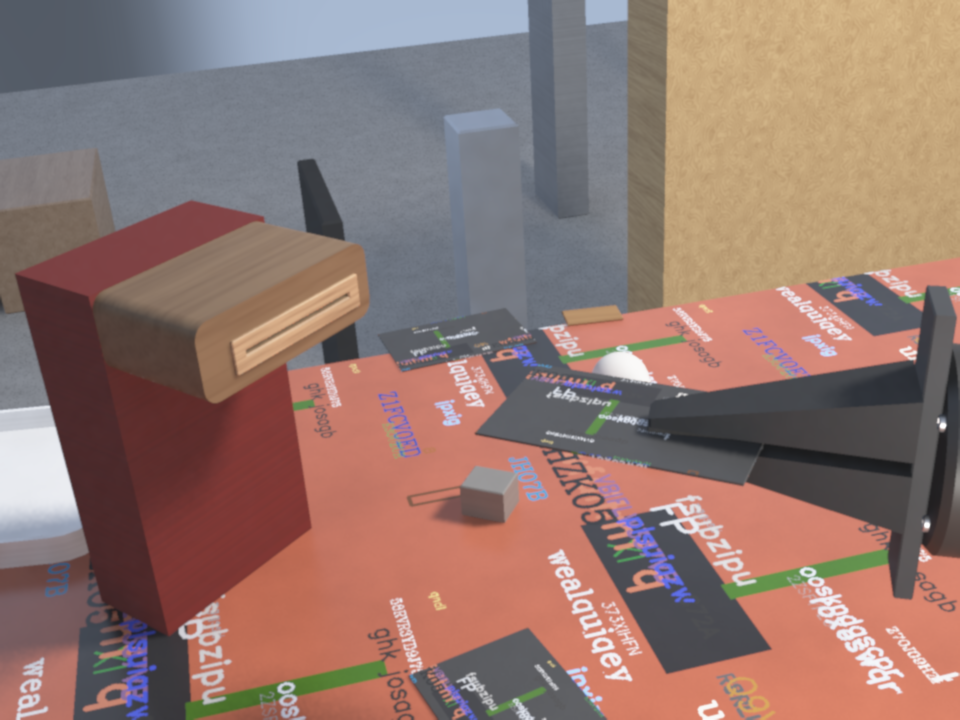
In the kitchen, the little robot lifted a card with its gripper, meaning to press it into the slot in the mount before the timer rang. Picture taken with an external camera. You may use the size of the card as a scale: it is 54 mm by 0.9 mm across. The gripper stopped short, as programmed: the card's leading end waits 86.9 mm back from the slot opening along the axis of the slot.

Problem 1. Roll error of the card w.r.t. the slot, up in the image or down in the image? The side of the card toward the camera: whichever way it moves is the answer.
up
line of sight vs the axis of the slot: 49°
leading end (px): (508, 397)
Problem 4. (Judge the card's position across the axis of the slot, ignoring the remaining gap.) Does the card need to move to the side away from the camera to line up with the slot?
No
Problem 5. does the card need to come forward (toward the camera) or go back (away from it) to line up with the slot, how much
forward, 12 mm
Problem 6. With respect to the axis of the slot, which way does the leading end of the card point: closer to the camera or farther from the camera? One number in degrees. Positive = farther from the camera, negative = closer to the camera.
-9
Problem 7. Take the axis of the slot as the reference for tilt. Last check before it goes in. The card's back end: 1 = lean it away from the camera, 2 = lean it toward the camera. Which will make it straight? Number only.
2
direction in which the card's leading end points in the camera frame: [-0.91, -0.15, 0.39]
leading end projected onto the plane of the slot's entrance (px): (317, 341)
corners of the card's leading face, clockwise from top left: (536, 365), (536, 367), (476, 432), (476, 430)
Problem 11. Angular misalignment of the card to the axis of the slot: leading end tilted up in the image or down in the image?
down
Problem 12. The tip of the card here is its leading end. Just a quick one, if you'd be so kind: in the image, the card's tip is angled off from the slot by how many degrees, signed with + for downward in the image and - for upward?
+6°
